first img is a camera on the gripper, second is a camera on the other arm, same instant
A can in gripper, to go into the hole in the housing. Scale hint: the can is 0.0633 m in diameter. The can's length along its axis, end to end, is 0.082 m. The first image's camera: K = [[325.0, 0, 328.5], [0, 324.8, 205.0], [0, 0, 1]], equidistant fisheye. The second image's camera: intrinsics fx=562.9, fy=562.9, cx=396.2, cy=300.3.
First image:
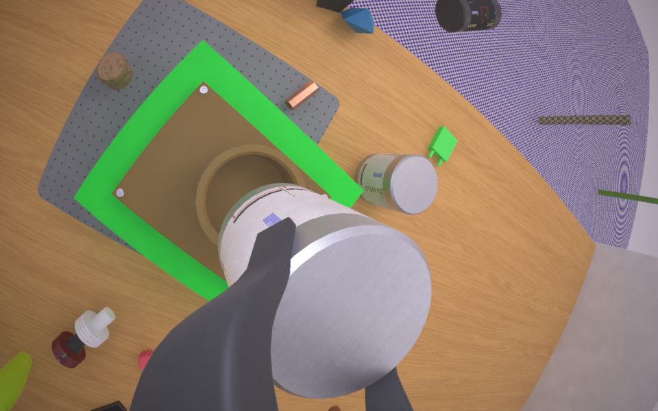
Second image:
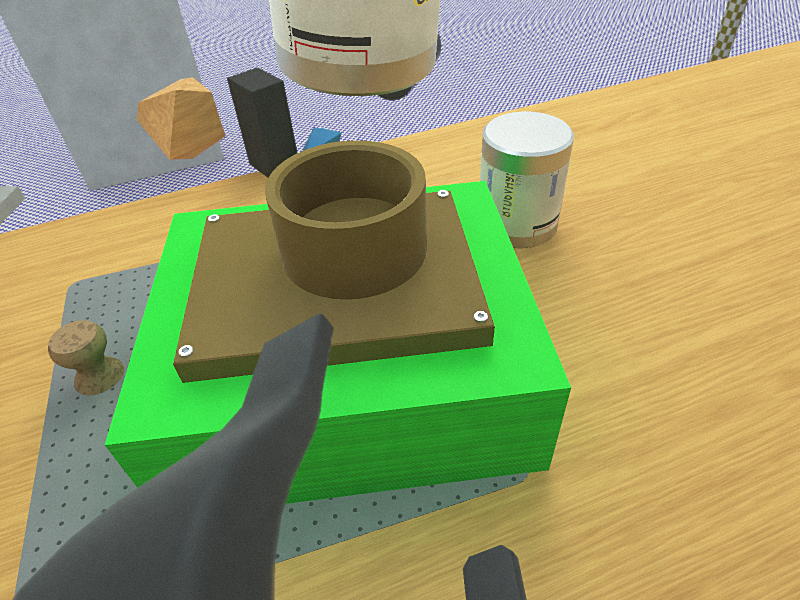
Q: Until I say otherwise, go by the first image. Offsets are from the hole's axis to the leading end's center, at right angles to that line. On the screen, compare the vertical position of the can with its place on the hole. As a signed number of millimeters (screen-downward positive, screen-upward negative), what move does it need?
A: -13.6 mm
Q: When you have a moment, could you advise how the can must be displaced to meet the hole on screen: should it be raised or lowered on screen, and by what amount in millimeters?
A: Raised, 13.6 mm
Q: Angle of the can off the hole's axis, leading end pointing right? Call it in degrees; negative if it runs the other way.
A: -2
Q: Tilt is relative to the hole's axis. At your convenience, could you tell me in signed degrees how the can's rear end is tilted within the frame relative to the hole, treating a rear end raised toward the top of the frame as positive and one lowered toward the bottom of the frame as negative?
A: -4°
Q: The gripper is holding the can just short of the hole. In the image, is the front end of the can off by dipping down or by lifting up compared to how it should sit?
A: up
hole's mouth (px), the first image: (253, 202)
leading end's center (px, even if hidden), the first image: (278, 243)
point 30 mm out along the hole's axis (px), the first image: (261, 209)
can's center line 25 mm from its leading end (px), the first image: (294, 260)
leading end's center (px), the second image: (356, 62)
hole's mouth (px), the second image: (345, 180)
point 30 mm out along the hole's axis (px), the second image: (337, 122)
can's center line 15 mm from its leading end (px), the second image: (355, 23)
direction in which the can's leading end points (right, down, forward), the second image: [-0.03, 0.70, 0.71]
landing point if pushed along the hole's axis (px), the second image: (369, 187)
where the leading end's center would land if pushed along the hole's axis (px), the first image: (257, 221)
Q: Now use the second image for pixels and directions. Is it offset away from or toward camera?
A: Toward
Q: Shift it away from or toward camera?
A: Away
